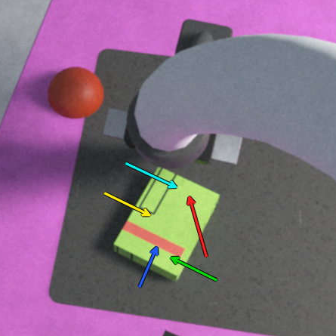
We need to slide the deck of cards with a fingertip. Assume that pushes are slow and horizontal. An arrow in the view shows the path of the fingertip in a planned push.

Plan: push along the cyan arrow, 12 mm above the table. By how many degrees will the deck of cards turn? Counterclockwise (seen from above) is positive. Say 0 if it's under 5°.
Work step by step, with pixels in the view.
The push goes from (126, 163) to (175, 186).
In the view, it goes mostly right.
The center of mass is at (167, 222).
The push's line passes above the center of mass.
Pushing right, above the center of mass, turns it clockwise.
Answer: -28
